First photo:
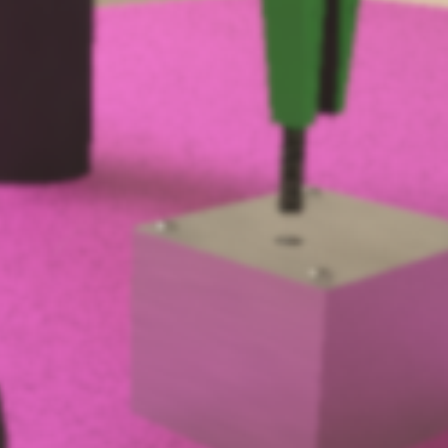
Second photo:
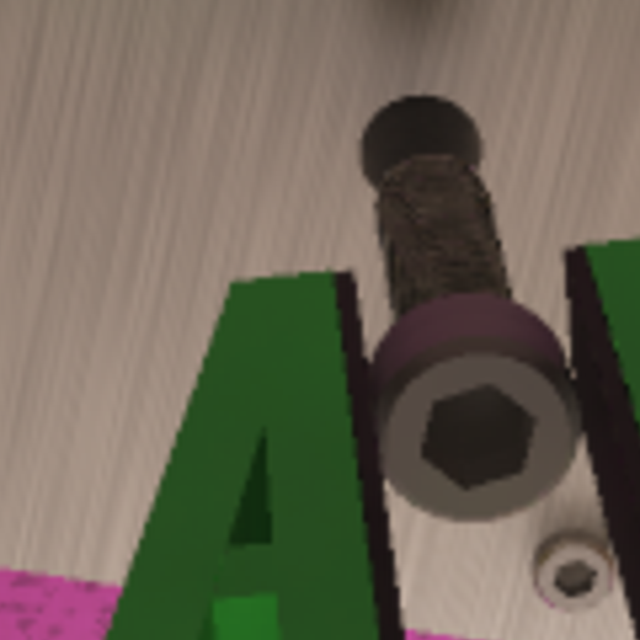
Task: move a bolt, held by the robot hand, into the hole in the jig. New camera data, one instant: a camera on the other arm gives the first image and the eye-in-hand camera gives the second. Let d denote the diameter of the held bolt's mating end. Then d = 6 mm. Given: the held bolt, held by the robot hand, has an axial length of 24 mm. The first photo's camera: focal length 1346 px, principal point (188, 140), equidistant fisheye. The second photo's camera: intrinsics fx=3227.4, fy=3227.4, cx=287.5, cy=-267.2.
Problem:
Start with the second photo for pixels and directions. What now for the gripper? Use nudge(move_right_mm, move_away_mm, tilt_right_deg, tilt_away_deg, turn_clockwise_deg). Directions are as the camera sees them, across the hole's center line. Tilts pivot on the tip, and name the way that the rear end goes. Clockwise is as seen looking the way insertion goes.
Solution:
nudge(-0.1, 0.0, 0, 0, 0)

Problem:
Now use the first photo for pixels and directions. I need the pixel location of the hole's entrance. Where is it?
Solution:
(289, 240)

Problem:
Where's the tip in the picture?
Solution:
(290, 211)

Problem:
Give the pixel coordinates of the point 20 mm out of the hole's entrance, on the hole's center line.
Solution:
(293, 147)

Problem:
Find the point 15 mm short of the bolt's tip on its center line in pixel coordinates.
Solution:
(293, 141)

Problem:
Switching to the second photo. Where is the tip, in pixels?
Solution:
(431, 204)

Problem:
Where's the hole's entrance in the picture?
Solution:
(420, 151)

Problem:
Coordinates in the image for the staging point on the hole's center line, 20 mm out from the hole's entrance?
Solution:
(454, 330)

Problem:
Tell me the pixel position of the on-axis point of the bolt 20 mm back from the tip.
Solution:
(470, 396)

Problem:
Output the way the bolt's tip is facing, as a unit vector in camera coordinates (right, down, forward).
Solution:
[-0.04, -0.29, 0.95]

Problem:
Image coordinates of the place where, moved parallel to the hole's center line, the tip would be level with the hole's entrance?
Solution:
(421, 152)

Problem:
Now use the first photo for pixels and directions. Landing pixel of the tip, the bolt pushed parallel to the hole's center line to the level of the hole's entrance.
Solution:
(289, 240)

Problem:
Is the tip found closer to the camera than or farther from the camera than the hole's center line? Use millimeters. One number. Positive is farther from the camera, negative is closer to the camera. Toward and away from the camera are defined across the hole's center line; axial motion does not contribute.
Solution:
0.0
